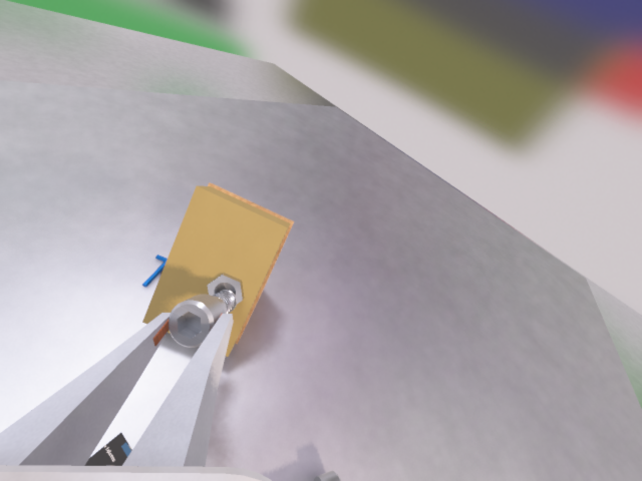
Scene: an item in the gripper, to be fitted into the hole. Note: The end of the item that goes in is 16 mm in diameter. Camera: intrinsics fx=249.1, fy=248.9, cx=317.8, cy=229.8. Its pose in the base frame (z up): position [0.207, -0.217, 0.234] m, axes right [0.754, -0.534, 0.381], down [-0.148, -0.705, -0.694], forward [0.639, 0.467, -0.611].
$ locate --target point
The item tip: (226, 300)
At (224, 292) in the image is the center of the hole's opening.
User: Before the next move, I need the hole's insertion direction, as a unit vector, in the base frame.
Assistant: [0.64, 0.58, -0.50]

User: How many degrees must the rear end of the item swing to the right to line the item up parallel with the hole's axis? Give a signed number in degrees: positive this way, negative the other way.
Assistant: 5.0

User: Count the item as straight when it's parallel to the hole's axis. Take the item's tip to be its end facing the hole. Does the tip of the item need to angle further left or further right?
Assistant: Further left

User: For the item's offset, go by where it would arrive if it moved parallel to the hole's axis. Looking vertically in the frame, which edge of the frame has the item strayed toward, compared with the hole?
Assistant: The top edge

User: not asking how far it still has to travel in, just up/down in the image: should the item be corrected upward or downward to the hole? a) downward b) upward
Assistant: a

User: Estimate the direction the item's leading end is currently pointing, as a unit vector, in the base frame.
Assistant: [0.69, 0.43, -0.58]

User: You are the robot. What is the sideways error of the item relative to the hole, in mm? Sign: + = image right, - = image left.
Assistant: +8.2 mm

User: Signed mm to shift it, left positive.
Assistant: 8.2 mm

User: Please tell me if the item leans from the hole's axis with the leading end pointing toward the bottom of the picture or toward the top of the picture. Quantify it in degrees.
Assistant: down, 9.0°

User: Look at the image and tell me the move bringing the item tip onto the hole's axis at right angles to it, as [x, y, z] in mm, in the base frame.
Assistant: [-6.4, 2.6, -5.1]
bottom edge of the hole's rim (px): (225, 302)
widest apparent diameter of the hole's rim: 22 px
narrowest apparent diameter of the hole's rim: 20 px
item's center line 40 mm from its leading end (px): (193, 322)
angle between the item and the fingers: 21.5°
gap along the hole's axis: 20.3 mm
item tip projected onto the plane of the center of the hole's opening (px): (235, 289)
